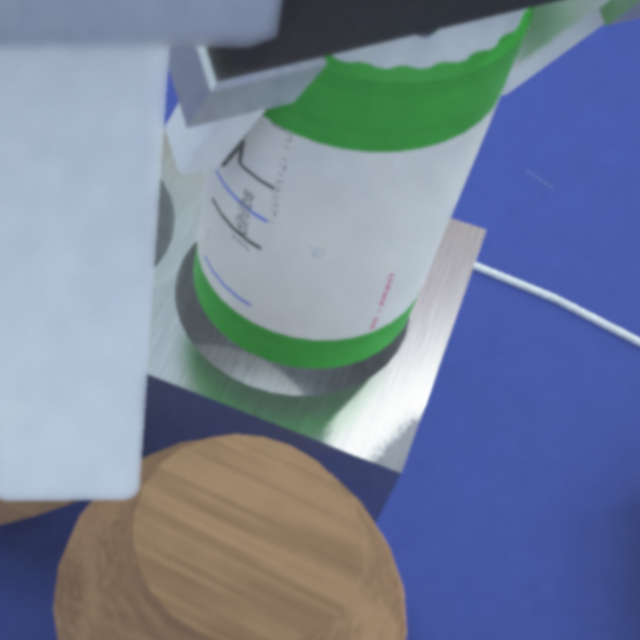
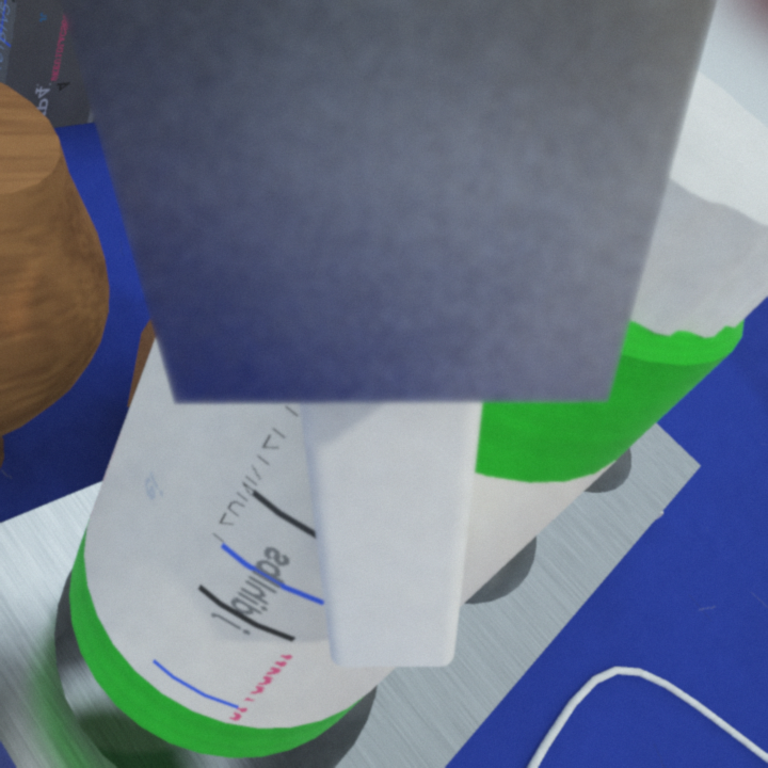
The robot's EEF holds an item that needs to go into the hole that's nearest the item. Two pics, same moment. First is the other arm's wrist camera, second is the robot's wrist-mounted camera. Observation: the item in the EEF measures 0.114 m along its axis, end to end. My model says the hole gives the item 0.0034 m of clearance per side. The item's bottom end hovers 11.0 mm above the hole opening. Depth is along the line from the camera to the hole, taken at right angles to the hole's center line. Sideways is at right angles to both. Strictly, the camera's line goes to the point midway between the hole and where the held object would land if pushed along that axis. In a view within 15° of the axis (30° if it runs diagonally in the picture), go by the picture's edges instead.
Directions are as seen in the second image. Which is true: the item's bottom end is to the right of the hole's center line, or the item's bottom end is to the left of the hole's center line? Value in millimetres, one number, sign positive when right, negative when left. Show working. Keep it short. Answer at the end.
Leading end at (234, 596), hole at (232, 626)
Gap along the axis ≈ 11.0 mm
Pushed straight in, it lands at (216, 622)
Its miss has a component of 15.0 px left
Scale that way ≈ 4.94 px/mm
Offset = 15.0 / 4.94 = 3.0 mm
=> -3.0
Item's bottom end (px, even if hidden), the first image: (301, 281)
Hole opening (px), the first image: (291, 296)
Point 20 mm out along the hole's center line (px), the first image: (302, 252)
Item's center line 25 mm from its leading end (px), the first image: (317, 222)
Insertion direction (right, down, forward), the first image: [0.03, 0.57, 0.82]
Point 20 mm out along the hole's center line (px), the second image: (266, 577)
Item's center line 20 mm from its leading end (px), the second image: (270, 541)
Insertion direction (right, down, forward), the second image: [-0.45, 0.66, 0.61]
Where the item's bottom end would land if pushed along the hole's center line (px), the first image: (295, 305)

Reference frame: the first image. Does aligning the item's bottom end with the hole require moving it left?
Yes

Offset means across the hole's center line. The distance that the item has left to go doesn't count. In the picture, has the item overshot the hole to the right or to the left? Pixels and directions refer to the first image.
It has overshot to the right.
